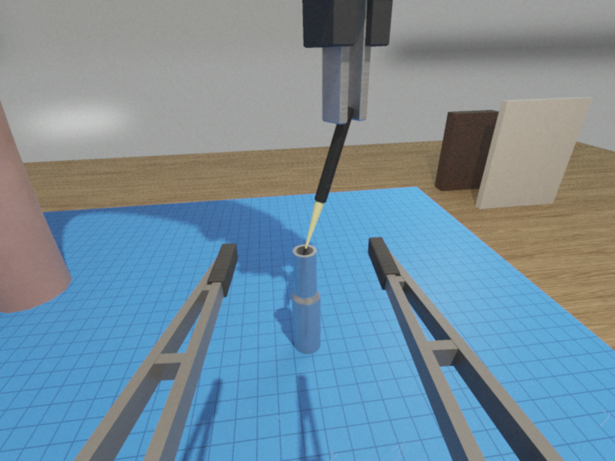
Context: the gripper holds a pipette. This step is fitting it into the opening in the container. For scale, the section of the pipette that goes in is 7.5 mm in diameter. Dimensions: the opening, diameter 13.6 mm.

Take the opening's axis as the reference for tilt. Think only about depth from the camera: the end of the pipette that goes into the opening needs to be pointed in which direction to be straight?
Away from the camera

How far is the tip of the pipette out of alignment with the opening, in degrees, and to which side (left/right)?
18 degrees, left

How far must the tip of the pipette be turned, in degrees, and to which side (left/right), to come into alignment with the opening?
18 degrees, right
